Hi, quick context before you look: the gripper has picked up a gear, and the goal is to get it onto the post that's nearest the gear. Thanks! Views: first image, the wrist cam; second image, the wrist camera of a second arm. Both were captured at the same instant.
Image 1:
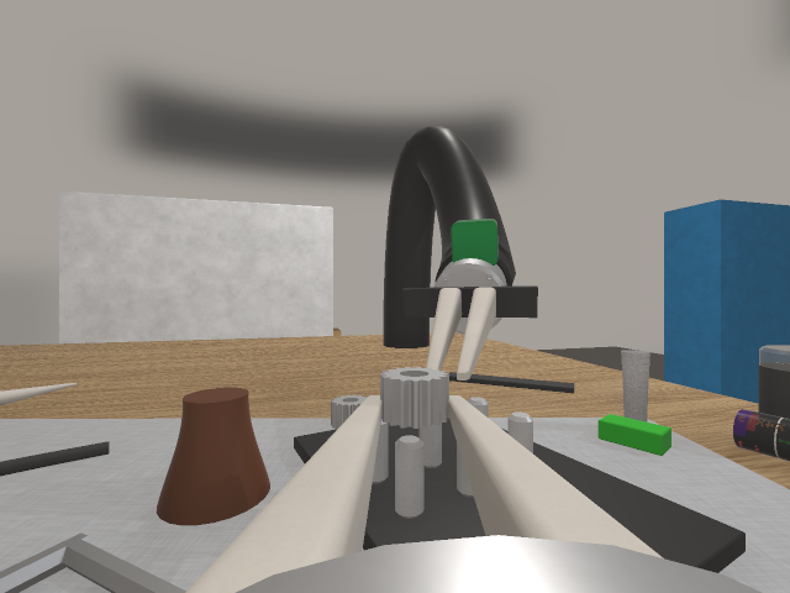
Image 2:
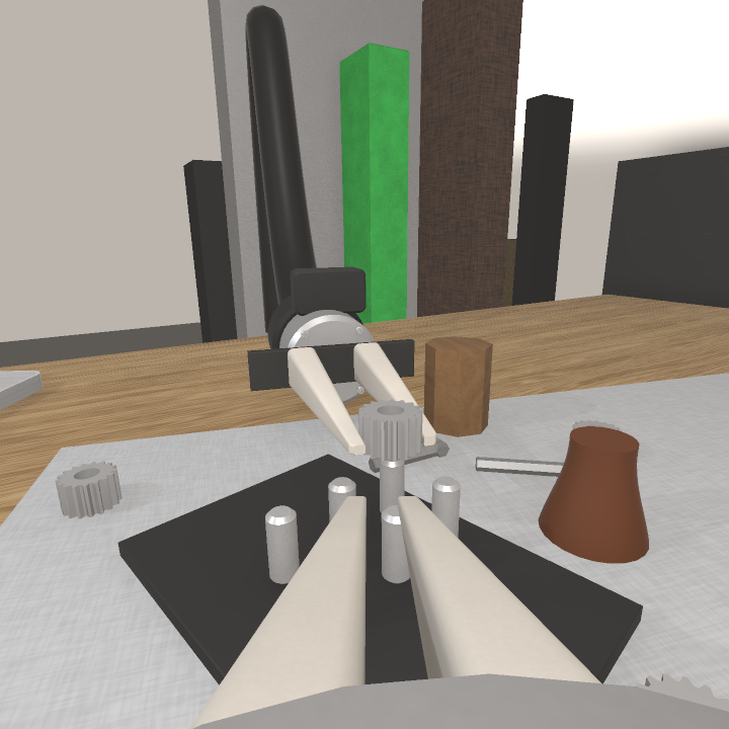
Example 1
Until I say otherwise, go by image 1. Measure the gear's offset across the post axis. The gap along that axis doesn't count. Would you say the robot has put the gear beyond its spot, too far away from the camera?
Yes
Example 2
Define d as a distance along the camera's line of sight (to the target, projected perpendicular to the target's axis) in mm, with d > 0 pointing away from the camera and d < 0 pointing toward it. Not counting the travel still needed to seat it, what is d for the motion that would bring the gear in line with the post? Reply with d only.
-3.9
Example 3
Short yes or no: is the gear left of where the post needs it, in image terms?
No
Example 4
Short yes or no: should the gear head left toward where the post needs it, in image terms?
Yes
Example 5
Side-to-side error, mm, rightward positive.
1.8 mm
